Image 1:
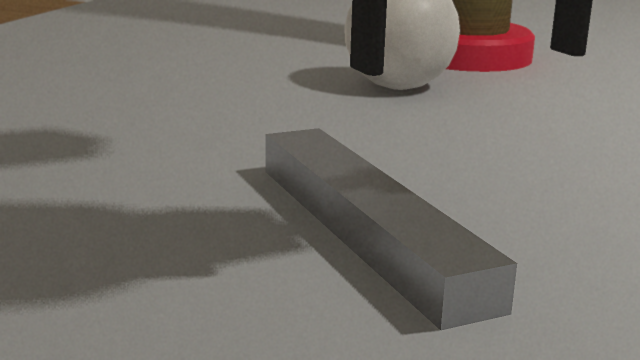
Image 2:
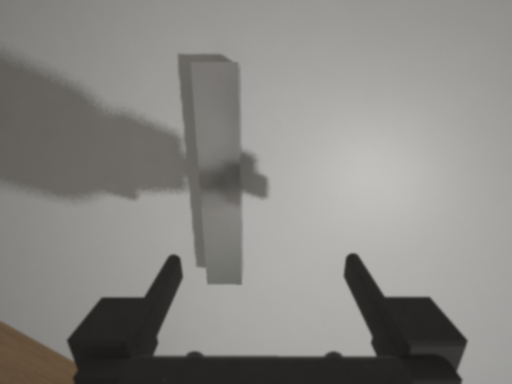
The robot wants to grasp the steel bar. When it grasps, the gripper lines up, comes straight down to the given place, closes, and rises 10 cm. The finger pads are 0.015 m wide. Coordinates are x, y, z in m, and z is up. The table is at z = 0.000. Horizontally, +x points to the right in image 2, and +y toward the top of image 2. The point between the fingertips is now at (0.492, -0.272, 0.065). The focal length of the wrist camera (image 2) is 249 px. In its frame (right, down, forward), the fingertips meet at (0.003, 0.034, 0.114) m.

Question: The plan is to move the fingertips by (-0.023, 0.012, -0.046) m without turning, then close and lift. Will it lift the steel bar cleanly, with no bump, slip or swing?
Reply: No

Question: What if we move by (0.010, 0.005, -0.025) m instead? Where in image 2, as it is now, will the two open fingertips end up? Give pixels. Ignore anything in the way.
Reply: (212, 230) and (348, 229)

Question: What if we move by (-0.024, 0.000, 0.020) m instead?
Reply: (104, 299) and (296, 299)

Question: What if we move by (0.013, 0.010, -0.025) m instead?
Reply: (218, 223) and (356, 222)

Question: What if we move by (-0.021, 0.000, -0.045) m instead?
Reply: (170, 222) and (287, 221)

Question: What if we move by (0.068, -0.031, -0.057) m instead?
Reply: (304, 254) and (409, 253)
